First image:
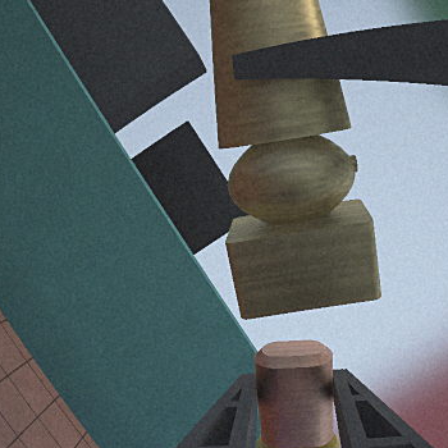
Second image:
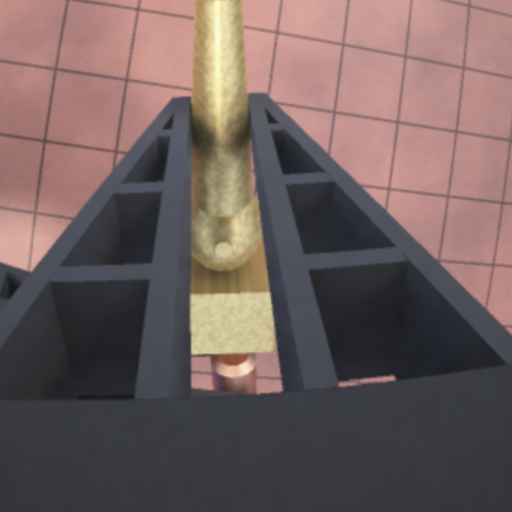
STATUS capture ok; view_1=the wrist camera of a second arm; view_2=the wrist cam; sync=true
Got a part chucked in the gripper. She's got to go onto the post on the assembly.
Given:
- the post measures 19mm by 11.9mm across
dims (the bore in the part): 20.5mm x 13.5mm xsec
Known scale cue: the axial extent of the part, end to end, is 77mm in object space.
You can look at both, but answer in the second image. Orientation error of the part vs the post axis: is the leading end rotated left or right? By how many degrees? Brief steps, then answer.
Leading end at (224, 315)
50 mm back along its center line: (220, 122)
If it were straight, that would be at (213, 134)
The difference has a component of 7.6 px right
At about 4.85 px/mm, that's 7.6 / 4.85 = 1.6 mm
Its back end leans asin(1.6 / 50) = 2° that way, so its leading end points left
So: Left, 2 degrees
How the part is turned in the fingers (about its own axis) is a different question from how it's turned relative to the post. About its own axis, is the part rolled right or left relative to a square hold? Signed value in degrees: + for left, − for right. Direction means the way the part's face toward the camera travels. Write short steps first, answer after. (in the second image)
Across its leading end, its midline runs from (176, 316) to (271, 313)
Square in the fingers, that would run from (176, 316) to (271, 313)
So it's rolled about 0°
So: 0
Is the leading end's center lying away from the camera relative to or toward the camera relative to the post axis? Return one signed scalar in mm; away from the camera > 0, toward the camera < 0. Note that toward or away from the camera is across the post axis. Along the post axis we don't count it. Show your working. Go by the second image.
The second image: leading end at (224, 315), post at (232, 345)
The first image: leading end at (309, 290), post at (293, 348)
Let g be the gap along the axis, d the offset away from the second image's camera, and s the offset to the right in the second image
s ≈ -1.7 mm
In the second image it looks 7.5 mm out along the axis: 0.69 g + 0.72 d = 7.5
In the first image it looks 4.2 mm across the axis (right is positive): -1.0 d = 4.2
Solving: g = 15.3 mm, d = -4.2 mm
So: -4.2
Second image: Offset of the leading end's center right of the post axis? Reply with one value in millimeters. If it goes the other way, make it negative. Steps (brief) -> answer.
Leading end at (224, 315), post at (232, 345)
Gap along the axis ≈ 15.2 mm
Pushed straight on, it lands at (226, 357)
Its miss has a component of 6.4 px left
Scale that way ≈ 3.87 px/mm
Offset = 6.4 / 3.87 = 1.7 mm
So: -1.7
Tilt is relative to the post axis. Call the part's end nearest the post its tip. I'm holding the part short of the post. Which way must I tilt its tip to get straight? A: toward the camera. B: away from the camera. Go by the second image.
B
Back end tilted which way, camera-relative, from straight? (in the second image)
Away from the camera.
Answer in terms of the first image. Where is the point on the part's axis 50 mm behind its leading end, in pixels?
(273, 66)
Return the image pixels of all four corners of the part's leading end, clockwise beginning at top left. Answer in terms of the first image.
(246, 284), (368, 265), (382, 299), (240, 321)
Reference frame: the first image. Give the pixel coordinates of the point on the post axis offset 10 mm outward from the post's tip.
(291, 309)
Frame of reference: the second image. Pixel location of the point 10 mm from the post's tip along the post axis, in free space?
(230, 318)
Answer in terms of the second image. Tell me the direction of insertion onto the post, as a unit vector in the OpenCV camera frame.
[0.02, 0.89, 0.46]
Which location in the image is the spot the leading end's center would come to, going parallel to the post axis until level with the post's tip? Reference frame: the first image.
(311, 350)
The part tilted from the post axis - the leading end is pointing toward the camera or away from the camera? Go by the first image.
Toward
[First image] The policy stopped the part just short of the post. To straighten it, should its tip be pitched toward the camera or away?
Its tip should be pitched away from the camera.
